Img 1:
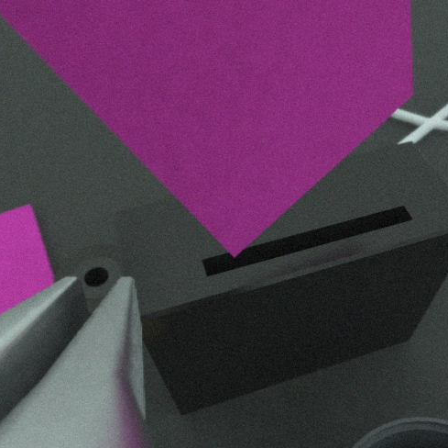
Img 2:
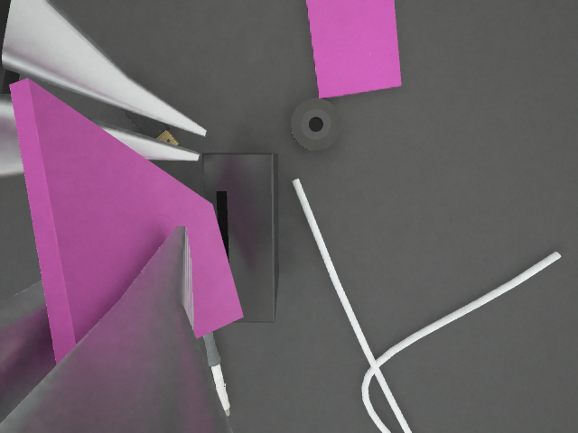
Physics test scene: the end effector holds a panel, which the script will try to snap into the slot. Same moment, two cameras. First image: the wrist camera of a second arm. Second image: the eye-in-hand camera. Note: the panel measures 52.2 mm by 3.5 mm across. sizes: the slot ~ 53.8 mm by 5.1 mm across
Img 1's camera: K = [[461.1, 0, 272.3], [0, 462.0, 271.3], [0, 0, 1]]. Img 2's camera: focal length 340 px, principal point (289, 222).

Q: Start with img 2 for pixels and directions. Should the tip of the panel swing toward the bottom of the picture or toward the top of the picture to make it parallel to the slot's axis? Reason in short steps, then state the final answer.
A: Tip at (224, 259)
50 mm back along its center line: (176, 250)
If it were straight, that would be at (192, 310)
The difference has a component of 55.7 px toward the top of the picture
At about 3.17 px/mm, that's 55.7 / 3.17 = 17.6 mm
Its tail end leans asin(17.6 / 50) = 21° that way, so its tip points toward the bottom of the picture
So: Up
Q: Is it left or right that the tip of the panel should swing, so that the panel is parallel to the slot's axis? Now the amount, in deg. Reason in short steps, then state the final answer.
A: Tip at (224, 259)
50 mm back along its center line: (176, 250)
If it were straight, that would be at (192, 310)
The difference has a component of 15.8 px left
At about 3.34 px/mm, that's 15.8 / 3.34 = 4.7 mm
Its tail end leans asin(4.7 / 50) = 5° that way, so its tip points right
So: Left, 5 degrees
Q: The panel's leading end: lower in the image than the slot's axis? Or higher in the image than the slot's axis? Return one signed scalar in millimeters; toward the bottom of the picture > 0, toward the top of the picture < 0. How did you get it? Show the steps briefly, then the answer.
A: Tip at (224, 259), slot at (223, 245)
Gap along the axis ≈ 18.4 mm
Pushed straight in, it lands at (231, 248)
Its miss has a component of 3.5 px toward the bottom of the picture
Scale that way ≈ 1.95 px/mm
Offset = 3.5 / 1.95 = 1.8 mm
So: 1.8
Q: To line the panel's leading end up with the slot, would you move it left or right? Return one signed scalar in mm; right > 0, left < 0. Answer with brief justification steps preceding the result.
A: Tip at (224, 259), slot at (223, 245)
Gap along the axis ≈ 18.4 mm
Pushed straight in, it lands at (231, 248)
Its miss has a component of 7.4 px right
Scale that way ≈ 2.01 px/mm
Offset = 7.4 / 2.01 = 3.7 mm
So: -3.7
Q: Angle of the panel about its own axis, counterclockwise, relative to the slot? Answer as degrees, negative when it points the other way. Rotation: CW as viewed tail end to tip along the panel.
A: 19
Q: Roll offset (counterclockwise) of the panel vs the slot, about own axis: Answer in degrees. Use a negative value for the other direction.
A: 19
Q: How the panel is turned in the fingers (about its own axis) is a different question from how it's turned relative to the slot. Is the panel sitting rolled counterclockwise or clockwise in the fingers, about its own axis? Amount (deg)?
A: Counterclockwise, 18 degrees
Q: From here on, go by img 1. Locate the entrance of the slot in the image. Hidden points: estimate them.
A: (311, 239)
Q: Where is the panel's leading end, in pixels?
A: (319, 171)
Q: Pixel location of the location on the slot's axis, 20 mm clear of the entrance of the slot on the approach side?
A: (318, 179)
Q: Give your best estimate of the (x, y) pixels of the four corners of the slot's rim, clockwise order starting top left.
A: (201, 259), (403, 205), (413, 219), (207, 276)
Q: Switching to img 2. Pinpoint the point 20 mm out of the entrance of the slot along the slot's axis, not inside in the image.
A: (214, 257)
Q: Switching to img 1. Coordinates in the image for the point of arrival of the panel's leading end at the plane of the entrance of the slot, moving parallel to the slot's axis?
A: (312, 226)
